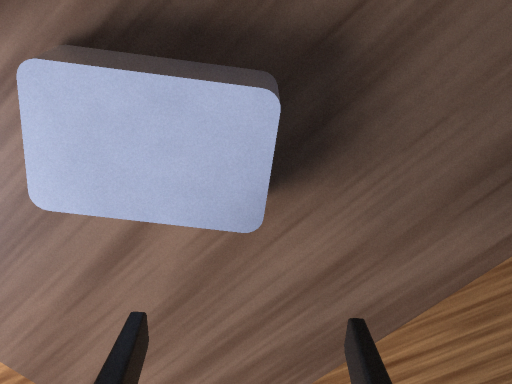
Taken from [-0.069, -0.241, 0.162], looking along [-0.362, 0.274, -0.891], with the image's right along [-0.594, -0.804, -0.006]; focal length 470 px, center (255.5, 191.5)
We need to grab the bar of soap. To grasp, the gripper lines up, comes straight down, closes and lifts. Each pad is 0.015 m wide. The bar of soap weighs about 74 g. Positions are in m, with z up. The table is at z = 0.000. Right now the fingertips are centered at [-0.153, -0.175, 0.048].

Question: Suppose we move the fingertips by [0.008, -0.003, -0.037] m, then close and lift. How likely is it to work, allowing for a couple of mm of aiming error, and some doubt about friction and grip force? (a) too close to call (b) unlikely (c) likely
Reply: b

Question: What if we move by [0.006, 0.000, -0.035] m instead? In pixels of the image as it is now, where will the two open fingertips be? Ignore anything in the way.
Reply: [157, 251] and [322, 256]

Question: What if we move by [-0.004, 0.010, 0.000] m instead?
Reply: [134, 349] and [327, 354]
